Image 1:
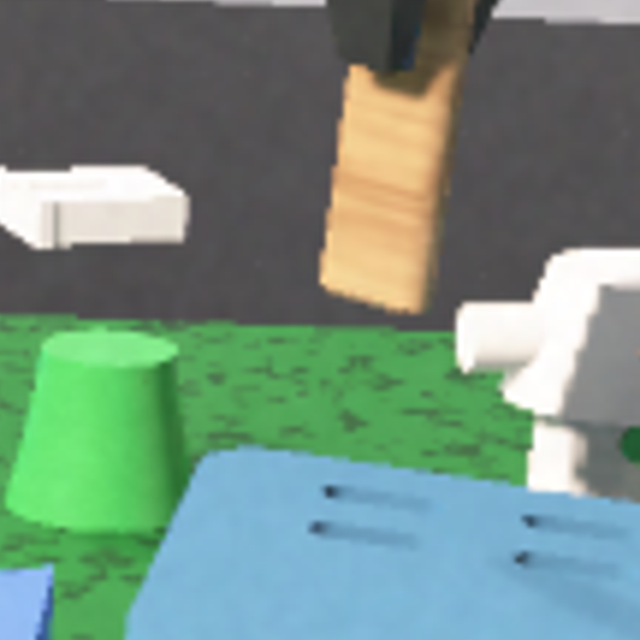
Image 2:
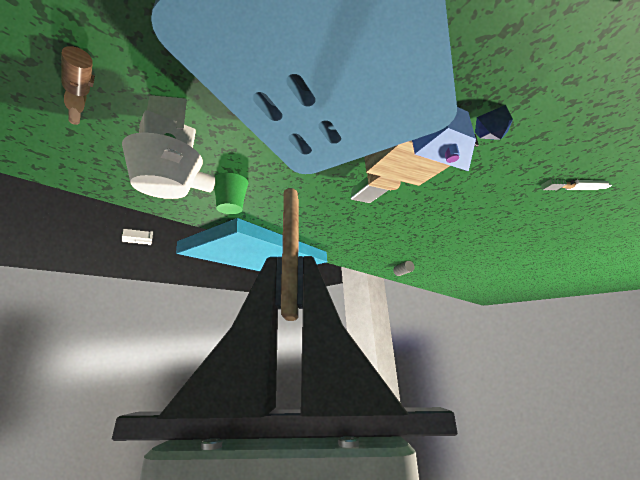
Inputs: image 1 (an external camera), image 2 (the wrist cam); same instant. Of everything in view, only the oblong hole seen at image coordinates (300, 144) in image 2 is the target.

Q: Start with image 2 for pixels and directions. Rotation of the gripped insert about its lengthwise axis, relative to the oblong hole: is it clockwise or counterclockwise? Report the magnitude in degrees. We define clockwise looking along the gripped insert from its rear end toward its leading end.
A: clockwise, 27°
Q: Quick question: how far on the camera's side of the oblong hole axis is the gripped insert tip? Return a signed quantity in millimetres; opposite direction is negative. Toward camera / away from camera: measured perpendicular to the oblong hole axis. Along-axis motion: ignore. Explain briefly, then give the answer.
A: Image 2: leading end at (291, 195), oblong hole at (300, 144)
Image 1: leading end at (375, 301), oblong hole at (384, 499)
Let g be the gap along the axis, d the offset away from image 2's camera, and s the offset to the right in image 2
s ≈ -3.4 mm
In image 2 it looks 19.4 mm out along the axis: 0.76 g + 0.65 d + 0.01 s = 19.4
In image 1 it looks -3.8 mm across the axis (right is positive): -0.81 d - 0.58 s = -3.8
Solving: g = 19.5 mm, d = 7.1 mm
Final answer: -7.1
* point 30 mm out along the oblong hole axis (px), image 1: (422, 228)
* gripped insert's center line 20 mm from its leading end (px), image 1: (400, 120)
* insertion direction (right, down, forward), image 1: [-0.18, 0.95, 0.24]
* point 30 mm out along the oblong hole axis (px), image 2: (300, 210)
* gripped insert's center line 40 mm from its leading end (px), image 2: (290, 295)
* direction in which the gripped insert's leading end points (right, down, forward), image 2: [-0.03, -0.92, 0.38]
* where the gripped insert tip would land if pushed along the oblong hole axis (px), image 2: (291, 155)
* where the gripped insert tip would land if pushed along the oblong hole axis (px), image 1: (351, 475)
